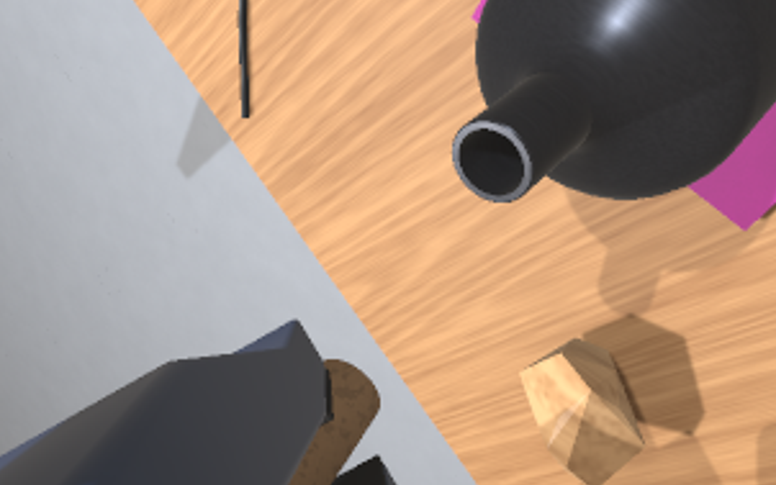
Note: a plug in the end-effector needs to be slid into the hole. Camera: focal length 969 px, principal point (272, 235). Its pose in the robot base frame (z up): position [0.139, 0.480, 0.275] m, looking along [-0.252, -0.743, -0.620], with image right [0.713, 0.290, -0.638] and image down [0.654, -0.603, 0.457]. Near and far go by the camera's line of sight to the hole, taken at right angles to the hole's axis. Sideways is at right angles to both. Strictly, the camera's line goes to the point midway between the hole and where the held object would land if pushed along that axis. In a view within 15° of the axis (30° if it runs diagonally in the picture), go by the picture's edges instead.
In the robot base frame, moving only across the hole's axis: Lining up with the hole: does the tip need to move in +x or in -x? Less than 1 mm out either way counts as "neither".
-x
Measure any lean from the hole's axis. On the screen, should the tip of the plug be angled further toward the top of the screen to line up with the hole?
No
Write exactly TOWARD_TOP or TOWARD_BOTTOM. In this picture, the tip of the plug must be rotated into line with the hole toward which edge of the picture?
TOWARD_BOTTOM
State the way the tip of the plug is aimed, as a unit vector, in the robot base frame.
[-0.10, -0.01, -0.99]
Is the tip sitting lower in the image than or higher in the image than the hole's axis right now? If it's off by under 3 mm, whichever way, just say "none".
lower
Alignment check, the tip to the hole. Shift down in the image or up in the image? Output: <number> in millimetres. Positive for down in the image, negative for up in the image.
-13.1
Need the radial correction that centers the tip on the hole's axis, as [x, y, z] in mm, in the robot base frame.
[-12.2, 6.7, 0.0]
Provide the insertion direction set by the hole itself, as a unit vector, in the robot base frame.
[0.00, 0.00, -1.00]
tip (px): (347, 389)
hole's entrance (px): (490, 162)
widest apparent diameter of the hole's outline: 74 px
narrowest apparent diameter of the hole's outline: 58 px
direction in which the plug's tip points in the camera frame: [0.56, -0.52, 0.65]
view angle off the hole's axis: 39°
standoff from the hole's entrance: 58.4 mm
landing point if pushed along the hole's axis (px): (522, 224)
